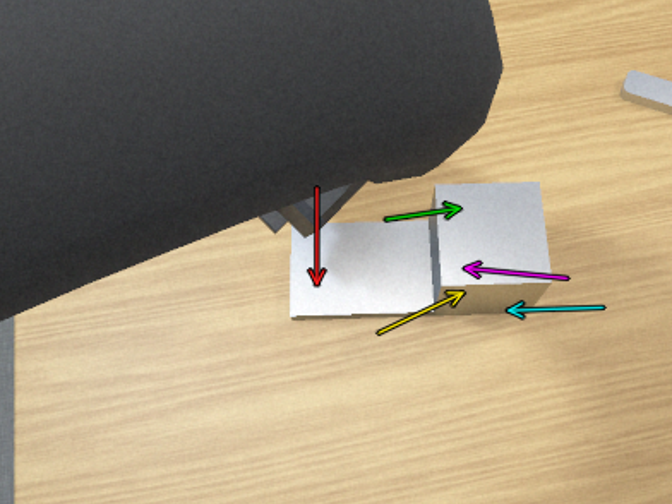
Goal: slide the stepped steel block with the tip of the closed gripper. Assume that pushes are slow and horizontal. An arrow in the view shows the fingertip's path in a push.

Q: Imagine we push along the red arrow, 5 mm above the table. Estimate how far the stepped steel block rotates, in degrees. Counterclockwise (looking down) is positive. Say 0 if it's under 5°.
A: 26
